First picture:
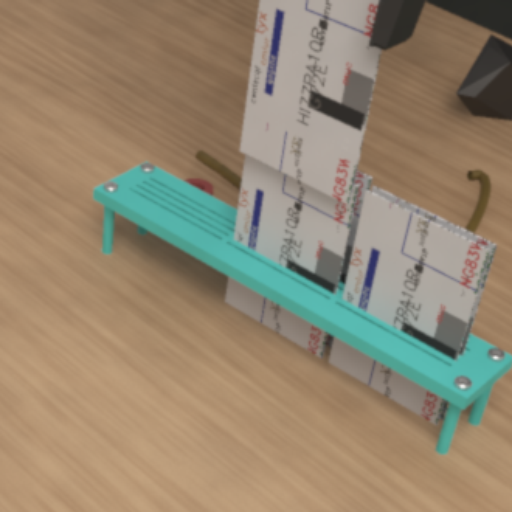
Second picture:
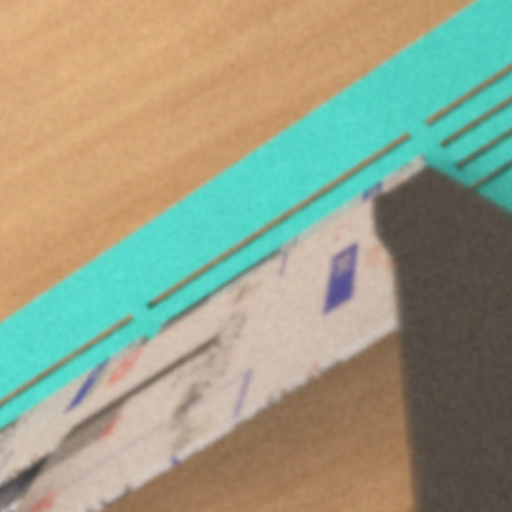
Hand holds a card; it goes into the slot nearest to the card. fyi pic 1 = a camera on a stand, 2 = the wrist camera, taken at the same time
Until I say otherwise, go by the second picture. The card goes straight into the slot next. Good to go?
Yes. It's lined up and straight, so guide it straight in.
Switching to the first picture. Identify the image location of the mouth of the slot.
x=277, y=269
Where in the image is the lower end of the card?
x=293, y=177
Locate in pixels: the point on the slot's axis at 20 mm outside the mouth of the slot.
x=284, y=229
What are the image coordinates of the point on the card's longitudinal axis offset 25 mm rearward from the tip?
x=302, y=120
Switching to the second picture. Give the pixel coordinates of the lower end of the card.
x=253, y=277
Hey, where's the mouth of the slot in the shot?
x=274, y=223
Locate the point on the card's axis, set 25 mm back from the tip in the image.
x=239, y=315
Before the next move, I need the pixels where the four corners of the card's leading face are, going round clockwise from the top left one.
x=112, y=365, x=401, y=177, x=404, y=182, x=115, y=369
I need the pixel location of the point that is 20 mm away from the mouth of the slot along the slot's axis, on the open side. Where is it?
x=266, y=245
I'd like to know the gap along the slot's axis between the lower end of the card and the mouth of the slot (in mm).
45 mm
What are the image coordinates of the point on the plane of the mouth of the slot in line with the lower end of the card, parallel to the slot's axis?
x=274, y=224
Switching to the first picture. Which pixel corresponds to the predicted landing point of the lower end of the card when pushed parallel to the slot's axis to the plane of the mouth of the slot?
x=277, y=269
